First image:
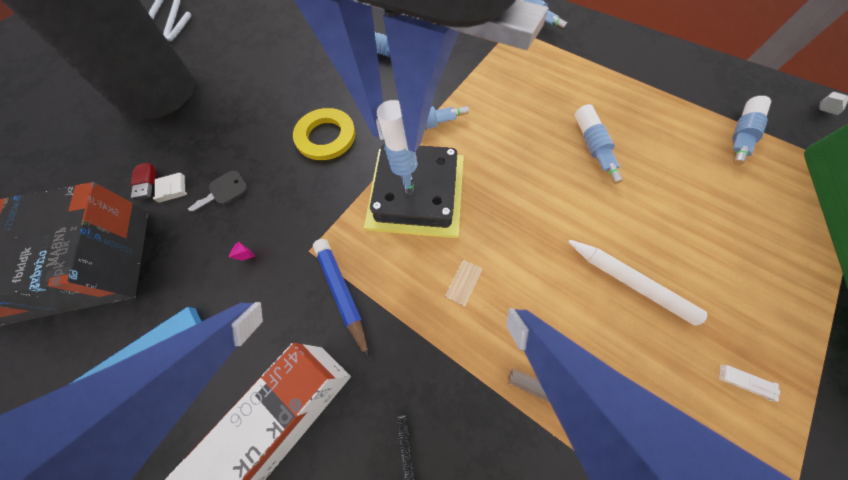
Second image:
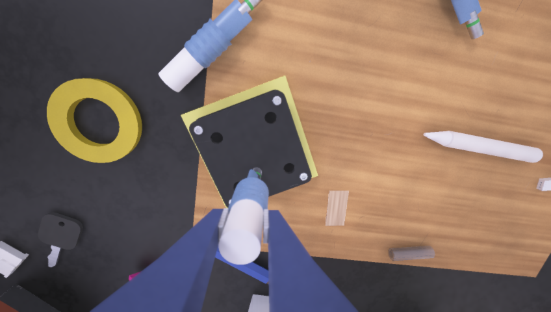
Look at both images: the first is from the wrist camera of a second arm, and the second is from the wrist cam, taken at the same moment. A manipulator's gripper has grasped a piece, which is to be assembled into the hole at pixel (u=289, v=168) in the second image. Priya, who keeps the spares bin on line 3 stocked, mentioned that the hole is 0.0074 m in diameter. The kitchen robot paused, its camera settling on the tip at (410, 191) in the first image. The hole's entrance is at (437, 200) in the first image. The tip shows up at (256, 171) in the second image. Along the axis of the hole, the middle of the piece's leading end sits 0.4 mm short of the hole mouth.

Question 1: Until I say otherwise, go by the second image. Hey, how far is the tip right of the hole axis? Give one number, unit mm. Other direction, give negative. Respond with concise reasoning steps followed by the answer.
Tip at (256, 171), hole at (289, 168)
Gap along the axis ≈ 0.4 mm
Pushed straight in, it lands at (256, 171)
Its miss has a component of 32.6 px left
Scale that way ≈ 1.55 px/mm
Offset = 32.6 / 1.55 = 21.0 mm
Answer: -21.0
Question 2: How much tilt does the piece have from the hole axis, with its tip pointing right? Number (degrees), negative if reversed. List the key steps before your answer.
Tip at (256, 171)
50 mm back along its center line: (247, 212)
If it were straight, that would be at (257, 213)
The difference has a component of 9.4 px left
At about 2.25 px/mm, that's 9.4 / 2.25 = 4.2 mm
Its back end leans asin(4.2 / 50) = 5° that way, so its tip points right
Answer: +5
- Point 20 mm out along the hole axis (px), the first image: (437, 185)
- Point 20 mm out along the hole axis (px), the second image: (293, 180)
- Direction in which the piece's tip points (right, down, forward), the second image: [0.01, -0.30, 0.95]
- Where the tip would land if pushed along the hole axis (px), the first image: (410, 191)
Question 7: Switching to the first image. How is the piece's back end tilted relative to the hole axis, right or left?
Left
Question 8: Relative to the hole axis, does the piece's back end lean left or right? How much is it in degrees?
Left, 4 degrees
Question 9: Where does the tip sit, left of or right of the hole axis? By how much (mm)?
Left, 19.4 mm
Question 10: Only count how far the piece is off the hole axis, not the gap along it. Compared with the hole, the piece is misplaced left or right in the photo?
Left
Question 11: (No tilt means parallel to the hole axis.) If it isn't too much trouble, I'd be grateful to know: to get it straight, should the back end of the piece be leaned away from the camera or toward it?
Toward
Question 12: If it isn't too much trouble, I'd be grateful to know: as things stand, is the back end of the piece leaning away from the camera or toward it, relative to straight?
Away
